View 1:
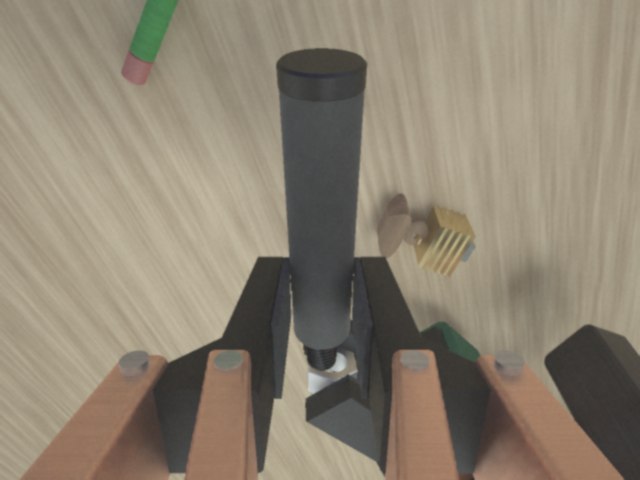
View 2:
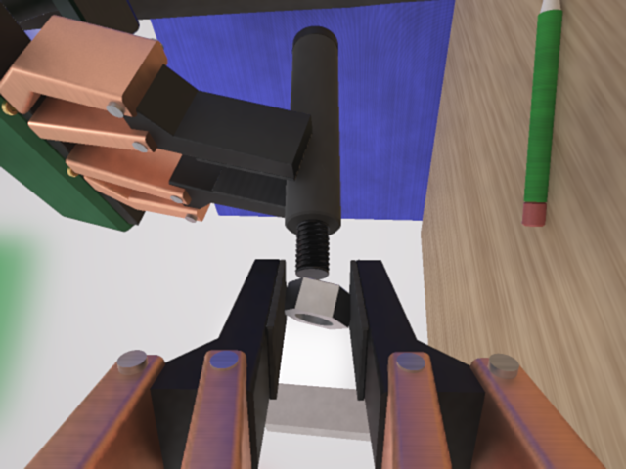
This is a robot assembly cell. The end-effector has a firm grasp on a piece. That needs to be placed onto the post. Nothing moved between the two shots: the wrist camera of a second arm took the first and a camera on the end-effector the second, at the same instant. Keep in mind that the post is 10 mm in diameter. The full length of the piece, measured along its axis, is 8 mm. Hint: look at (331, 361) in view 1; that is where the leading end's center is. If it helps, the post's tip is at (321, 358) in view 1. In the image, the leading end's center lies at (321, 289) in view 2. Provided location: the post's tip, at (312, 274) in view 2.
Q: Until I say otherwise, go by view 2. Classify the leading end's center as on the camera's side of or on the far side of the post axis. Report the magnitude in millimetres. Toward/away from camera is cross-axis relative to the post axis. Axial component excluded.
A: Camera's side, 3.6 mm
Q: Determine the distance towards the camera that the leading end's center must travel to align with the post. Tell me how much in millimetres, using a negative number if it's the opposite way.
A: -3.6
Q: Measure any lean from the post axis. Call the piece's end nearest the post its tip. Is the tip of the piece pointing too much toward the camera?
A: Yes
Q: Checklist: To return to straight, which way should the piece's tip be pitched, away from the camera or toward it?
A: The tip should be pitched 3° away from the camera.
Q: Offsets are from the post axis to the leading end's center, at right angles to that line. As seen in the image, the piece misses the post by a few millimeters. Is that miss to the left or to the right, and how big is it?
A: To the right, 2.6 mm
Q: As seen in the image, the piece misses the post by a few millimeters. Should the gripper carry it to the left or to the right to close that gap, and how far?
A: To the left, 2.6 mm
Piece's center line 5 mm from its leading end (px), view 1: (331, 373)
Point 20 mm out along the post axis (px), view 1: (321, 393)
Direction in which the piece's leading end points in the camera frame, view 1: [0.04, -0.90, -0.43]
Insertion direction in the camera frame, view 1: [0.00, -0.78, -0.63]
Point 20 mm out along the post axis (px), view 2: (311, 346)
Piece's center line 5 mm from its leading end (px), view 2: (317, 307)
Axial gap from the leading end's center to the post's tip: 5.5 mm
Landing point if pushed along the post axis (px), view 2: (321, 270)
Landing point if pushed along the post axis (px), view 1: (332, 351)
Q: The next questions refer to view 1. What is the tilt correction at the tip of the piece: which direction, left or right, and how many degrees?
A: Left, 2°
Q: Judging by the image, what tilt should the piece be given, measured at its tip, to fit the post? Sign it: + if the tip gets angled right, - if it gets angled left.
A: -2°
